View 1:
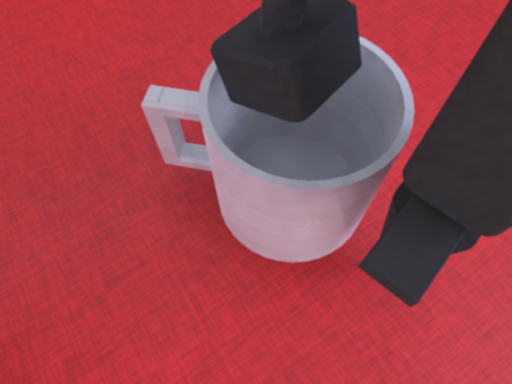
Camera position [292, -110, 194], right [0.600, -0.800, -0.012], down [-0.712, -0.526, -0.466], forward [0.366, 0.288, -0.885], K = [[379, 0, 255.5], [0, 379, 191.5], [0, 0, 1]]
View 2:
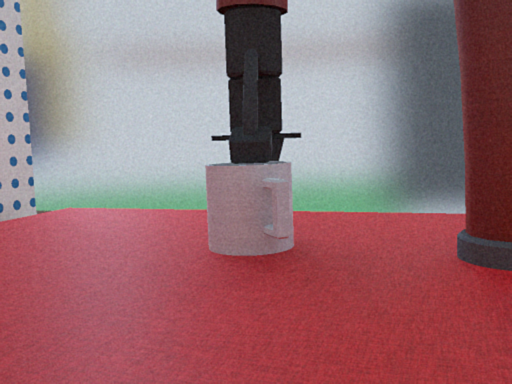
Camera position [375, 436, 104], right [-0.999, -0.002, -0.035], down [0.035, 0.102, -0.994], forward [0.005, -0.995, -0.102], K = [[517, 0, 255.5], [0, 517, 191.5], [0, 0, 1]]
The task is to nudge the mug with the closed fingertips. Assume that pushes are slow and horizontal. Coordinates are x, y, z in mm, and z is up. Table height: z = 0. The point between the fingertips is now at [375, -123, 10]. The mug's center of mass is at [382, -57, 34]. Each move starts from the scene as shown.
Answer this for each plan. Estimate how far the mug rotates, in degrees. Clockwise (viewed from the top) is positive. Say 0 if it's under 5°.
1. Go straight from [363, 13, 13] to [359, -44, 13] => -26
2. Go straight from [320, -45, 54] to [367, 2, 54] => 20
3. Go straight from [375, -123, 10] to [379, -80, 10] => 0
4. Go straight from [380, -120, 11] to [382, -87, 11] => 0
